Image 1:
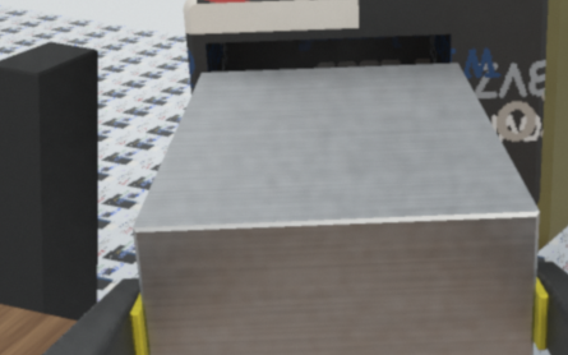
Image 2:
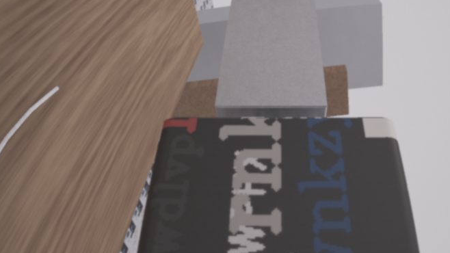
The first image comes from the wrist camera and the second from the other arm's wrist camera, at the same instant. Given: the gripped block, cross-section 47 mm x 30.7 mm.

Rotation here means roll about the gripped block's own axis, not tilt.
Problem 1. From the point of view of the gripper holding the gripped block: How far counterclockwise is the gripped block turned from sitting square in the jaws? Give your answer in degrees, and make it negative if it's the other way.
0.0
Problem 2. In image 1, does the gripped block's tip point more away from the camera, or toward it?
Away
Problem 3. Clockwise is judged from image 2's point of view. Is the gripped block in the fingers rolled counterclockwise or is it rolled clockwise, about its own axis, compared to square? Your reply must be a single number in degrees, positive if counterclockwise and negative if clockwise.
0.0
